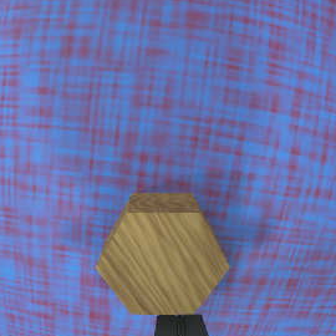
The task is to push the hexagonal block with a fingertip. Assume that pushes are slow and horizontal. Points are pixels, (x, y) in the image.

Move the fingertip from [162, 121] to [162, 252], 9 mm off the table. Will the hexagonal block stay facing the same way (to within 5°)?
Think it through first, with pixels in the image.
In the image, it goes mostly down.
The center of mass is at [162, 253].
The push's line passes through the center of mass.
Pushing down, through the center of mass, slides it with almost no turn.
Answer: Yes
